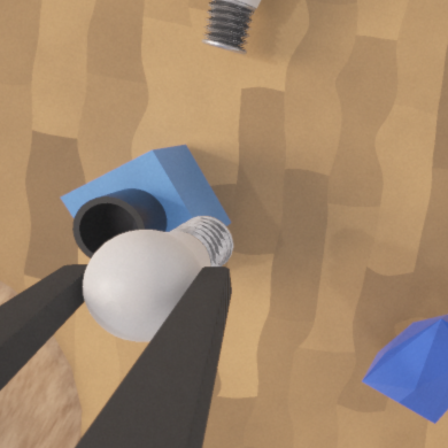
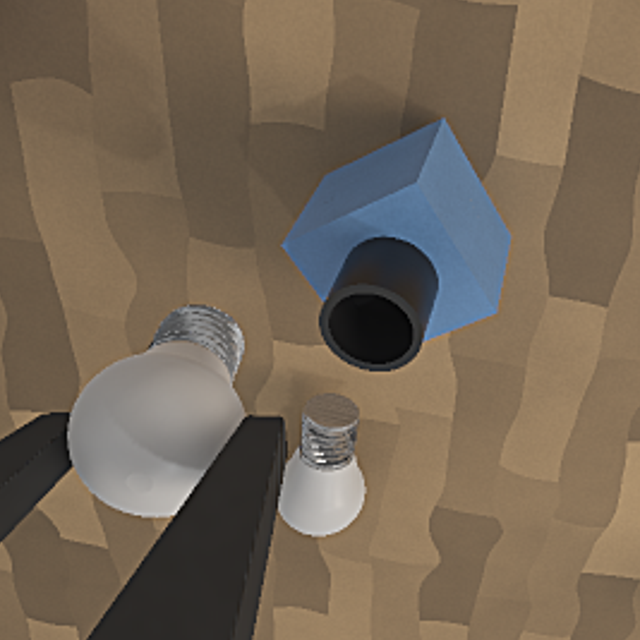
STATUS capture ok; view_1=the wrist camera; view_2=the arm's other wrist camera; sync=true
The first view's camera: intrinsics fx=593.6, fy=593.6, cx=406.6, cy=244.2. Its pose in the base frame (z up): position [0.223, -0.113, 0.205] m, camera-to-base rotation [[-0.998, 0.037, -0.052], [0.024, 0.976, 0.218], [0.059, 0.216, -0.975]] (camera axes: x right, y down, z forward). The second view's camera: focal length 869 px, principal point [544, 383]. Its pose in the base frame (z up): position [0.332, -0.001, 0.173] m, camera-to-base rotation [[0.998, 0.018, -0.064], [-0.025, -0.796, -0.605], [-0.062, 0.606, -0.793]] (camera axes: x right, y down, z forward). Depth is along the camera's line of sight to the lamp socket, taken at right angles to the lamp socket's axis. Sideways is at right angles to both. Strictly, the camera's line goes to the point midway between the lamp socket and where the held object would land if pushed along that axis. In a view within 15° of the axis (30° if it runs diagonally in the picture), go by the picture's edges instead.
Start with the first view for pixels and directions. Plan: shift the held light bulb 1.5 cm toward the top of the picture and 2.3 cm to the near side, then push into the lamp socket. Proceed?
No. That move goes the wrong way. Swing the held light bulb's rear end 13.0° to the near side, pivoting on its leading end. Move the held light bulb 1.5 cm toward the top of the picture and 2.3 cm to the far side. Then guide it straight in.
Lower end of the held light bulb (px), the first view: [208, 240]
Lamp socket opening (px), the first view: [109, 231]
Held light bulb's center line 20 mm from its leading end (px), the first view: [168, 269]
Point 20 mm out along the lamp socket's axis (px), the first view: [71, 248]
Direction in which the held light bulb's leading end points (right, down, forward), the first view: [0.13, -0.32, 0.94]
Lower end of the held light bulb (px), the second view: [202, 339]
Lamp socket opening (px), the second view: [371, 329]
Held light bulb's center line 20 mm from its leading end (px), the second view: [175, 401]
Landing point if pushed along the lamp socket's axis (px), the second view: [216, 317]
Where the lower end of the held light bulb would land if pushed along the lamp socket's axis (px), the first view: [215, 235]

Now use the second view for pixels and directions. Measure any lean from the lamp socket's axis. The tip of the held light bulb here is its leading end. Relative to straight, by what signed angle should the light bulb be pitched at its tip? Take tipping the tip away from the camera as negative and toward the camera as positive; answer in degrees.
+11.5°

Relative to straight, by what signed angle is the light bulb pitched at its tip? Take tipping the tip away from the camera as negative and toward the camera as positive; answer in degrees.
-11.5°

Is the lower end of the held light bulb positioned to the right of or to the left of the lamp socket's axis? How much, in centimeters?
Left, 2.4 cm

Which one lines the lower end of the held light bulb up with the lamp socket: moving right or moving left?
Right
